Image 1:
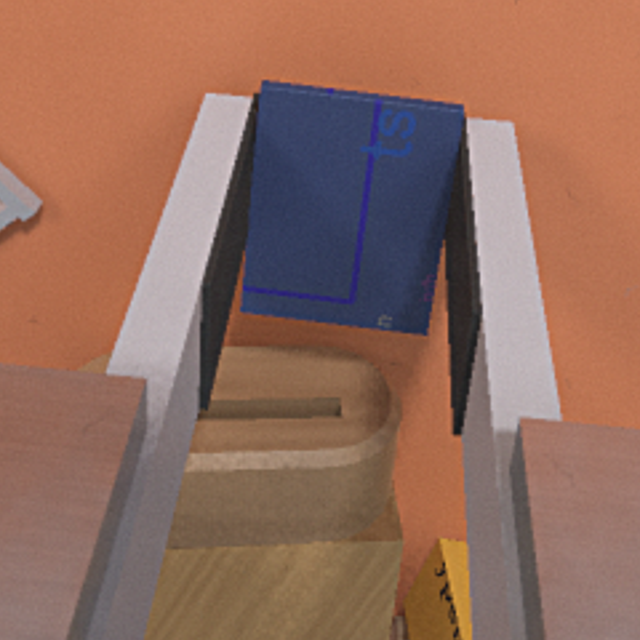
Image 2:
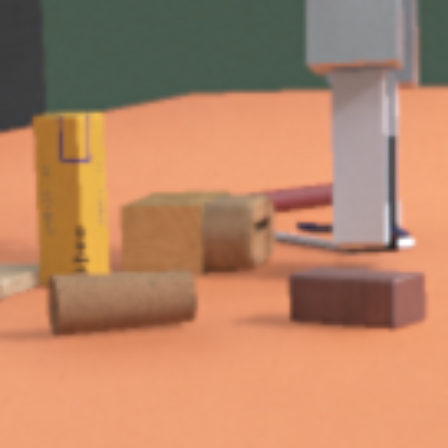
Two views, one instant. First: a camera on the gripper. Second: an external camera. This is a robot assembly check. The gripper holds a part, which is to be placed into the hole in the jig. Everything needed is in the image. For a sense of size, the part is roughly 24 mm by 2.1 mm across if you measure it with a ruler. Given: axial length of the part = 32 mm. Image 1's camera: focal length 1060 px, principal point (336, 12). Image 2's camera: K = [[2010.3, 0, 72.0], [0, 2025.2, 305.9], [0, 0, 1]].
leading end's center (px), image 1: (334, 320)
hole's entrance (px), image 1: (246, 409)
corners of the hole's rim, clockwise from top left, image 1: (149, 401), (339, 397), (342, 417), (148, 421)
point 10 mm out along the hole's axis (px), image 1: (249, 351)
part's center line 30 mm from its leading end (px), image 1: (360, 110)
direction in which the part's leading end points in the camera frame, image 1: [-0.11, 0.93, 0.35]
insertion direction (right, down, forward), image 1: [-0.08, 0.91, 0.41]
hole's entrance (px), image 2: (261, 225)
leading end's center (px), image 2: (303, 227)
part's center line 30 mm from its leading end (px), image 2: (399, 232)
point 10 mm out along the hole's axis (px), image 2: (292, 224)
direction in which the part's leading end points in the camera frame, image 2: [-0.95, -0.06, 0.30]
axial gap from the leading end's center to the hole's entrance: 15.0 mm
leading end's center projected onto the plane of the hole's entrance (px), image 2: (255, 228)
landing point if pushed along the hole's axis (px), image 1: (325, 408)
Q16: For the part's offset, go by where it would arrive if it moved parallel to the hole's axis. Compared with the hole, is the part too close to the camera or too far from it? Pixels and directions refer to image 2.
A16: Too close
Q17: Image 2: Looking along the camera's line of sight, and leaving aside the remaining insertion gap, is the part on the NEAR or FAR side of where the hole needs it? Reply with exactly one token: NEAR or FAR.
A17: NEAR
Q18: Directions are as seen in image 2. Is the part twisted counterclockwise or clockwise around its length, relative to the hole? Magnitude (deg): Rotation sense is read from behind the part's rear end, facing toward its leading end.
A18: clockwise, 10 degrees
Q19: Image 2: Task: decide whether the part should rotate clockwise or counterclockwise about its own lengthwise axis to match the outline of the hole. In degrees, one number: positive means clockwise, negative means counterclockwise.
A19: -10
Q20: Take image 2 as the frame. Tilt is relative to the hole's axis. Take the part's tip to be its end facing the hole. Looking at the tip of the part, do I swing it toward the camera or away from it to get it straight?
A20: Toward
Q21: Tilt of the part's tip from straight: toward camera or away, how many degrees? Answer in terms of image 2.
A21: Away, 2°
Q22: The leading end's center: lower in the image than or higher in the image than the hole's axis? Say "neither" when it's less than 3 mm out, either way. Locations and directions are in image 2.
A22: neither
